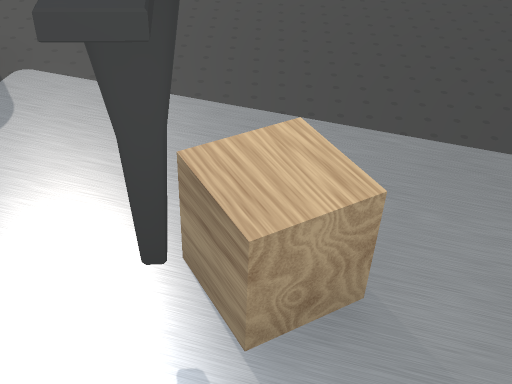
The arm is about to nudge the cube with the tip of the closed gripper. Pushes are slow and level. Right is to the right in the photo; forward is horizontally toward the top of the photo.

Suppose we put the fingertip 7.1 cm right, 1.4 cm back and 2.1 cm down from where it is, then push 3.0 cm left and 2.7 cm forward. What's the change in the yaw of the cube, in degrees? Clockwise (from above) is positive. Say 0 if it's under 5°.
21
